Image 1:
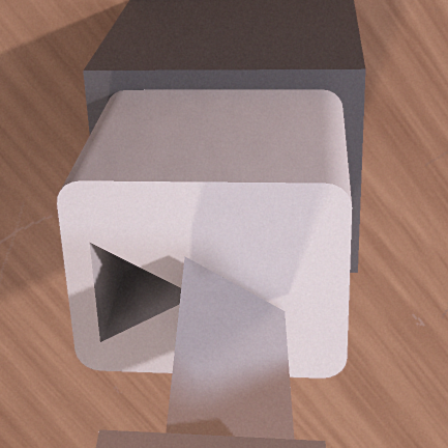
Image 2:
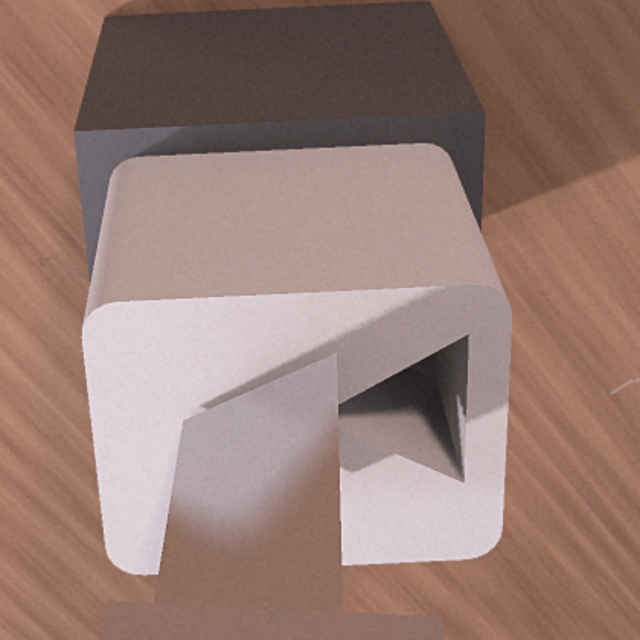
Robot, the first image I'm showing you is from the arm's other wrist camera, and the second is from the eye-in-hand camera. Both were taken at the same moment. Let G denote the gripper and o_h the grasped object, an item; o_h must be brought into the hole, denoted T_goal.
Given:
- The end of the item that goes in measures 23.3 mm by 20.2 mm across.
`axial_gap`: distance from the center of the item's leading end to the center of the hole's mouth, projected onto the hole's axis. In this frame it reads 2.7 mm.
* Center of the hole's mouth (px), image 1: (128, 294)
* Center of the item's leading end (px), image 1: (217, 308)
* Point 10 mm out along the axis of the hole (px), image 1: (119, 322)
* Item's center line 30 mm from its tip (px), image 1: (213, 407)
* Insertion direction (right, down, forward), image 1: [0.11, -0.44, 0.89]
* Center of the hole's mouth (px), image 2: (415, 413)
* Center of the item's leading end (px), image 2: (282, 424)
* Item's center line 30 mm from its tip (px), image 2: (276, 570)
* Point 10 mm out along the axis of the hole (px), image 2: (425, 455)
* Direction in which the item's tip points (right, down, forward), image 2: [0.04, -0.44, 0.90]
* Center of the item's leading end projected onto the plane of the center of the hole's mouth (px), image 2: (281, 413)
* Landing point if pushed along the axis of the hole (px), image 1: (218, 300)
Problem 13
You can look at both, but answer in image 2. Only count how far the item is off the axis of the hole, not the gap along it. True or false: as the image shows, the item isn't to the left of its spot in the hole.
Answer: False
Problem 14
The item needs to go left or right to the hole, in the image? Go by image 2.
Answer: Right
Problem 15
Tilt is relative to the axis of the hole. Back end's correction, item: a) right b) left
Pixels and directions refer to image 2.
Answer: a
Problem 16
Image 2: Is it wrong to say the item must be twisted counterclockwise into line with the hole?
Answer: No
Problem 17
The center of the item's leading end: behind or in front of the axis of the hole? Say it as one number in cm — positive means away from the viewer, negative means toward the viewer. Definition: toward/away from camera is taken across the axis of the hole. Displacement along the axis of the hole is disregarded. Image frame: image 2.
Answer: -0.31
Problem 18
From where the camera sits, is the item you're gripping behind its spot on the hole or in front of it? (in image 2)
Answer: In front
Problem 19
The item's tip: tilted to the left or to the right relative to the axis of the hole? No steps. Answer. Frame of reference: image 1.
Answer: Left
